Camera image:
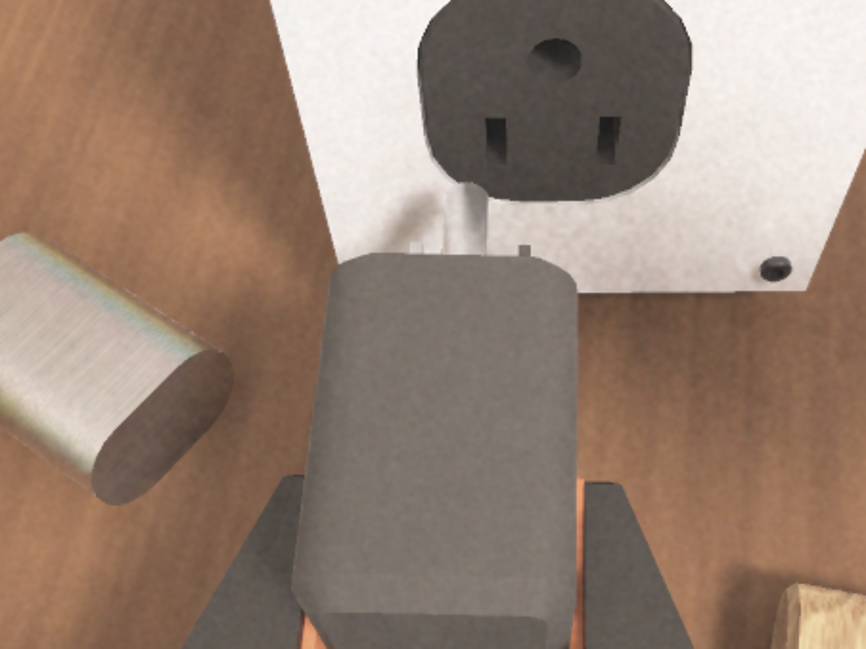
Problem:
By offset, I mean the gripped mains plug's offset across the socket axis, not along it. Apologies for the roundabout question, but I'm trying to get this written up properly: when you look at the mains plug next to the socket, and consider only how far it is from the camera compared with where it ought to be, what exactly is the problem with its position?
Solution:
It's too far from the camera
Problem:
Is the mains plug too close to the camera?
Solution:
No.
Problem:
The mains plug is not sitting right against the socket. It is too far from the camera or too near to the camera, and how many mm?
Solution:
Too far from the camera, by 12 mm.
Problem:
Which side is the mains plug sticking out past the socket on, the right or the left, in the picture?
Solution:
left
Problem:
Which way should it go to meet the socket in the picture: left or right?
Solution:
Right
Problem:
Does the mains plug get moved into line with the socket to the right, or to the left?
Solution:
right
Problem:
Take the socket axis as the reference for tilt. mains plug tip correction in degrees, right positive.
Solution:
-2
